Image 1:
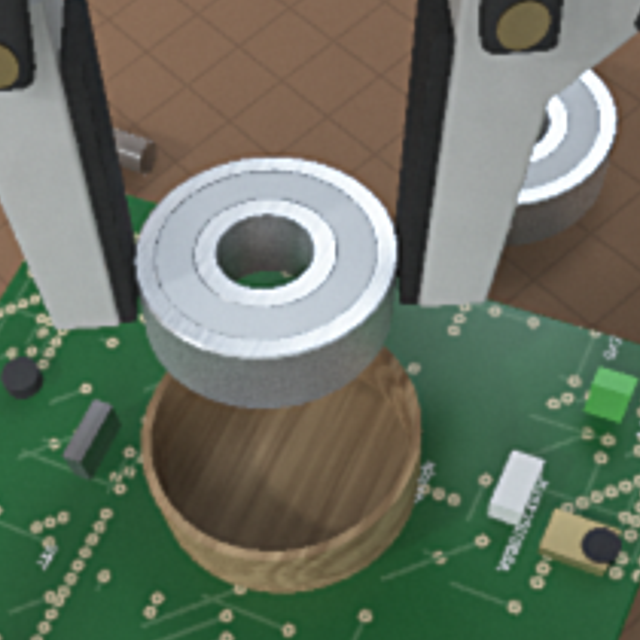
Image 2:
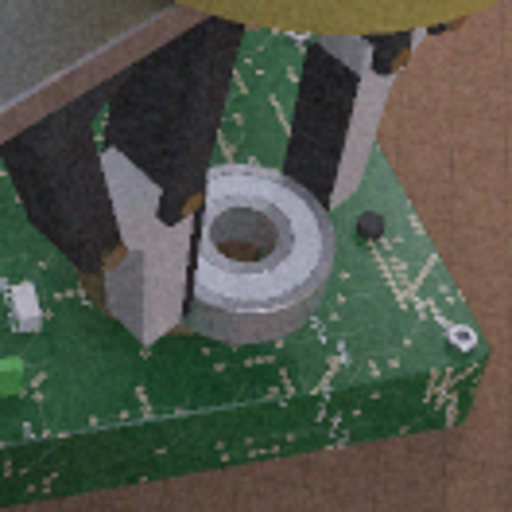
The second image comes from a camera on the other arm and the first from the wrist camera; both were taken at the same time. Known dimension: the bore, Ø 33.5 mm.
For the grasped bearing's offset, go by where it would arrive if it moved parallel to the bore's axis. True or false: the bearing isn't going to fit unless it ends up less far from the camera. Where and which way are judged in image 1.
True
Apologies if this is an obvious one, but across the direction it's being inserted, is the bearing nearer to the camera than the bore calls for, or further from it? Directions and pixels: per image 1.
further
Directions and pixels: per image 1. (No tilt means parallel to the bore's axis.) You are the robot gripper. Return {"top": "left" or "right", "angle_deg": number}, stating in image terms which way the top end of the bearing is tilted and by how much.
{"top": "right", "angle_deg": 6}
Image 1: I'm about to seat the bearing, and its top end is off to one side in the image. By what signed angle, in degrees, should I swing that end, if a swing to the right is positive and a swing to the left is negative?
-6°
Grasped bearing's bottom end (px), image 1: (267, 306)
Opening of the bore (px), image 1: (278, 430)
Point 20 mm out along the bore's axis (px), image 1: (257, 340)
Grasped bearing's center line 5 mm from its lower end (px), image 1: (266, 279)
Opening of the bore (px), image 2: (171, 223)
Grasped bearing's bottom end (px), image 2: (238, 267)
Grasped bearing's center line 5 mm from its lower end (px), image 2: (241, 251)
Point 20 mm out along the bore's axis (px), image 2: (179, 144)
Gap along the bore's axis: 2.2 mm
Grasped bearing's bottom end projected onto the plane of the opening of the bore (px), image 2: (237, 275)
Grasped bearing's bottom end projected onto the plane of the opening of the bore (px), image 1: (269, 317)
